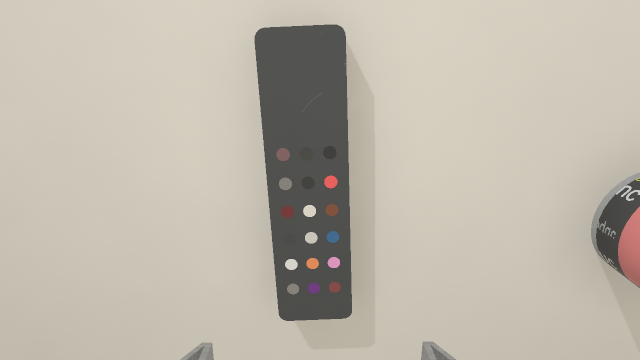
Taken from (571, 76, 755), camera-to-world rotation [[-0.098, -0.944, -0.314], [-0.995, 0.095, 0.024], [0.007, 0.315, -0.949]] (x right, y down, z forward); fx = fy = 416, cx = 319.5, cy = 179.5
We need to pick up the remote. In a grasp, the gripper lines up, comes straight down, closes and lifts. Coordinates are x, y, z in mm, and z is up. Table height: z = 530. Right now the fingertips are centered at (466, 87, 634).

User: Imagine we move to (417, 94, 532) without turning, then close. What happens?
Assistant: It's held firmly, and lifts cleanly.

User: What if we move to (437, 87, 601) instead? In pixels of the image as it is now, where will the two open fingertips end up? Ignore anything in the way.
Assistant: (242, 354) and (405, 353)
